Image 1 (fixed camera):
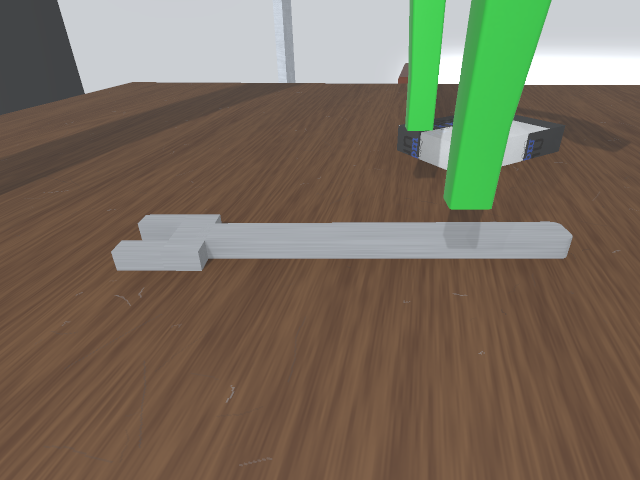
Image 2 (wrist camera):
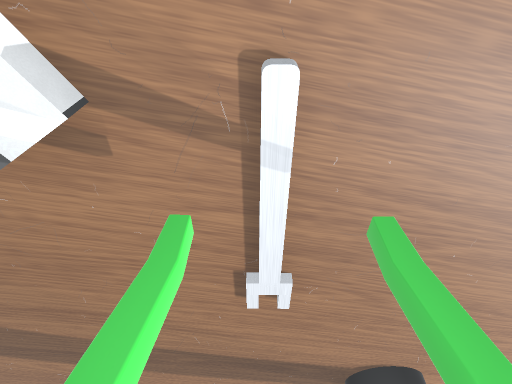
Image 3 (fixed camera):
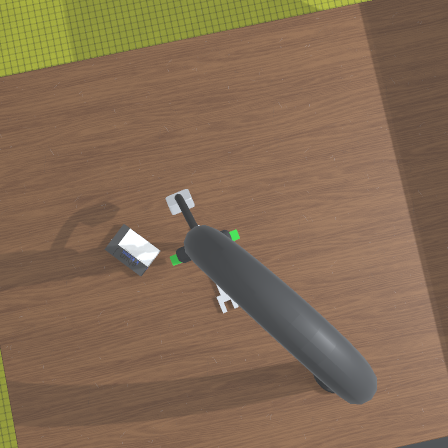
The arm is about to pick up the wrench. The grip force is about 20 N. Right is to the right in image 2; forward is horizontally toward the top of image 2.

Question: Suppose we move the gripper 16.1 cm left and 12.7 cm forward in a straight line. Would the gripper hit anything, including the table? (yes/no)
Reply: no
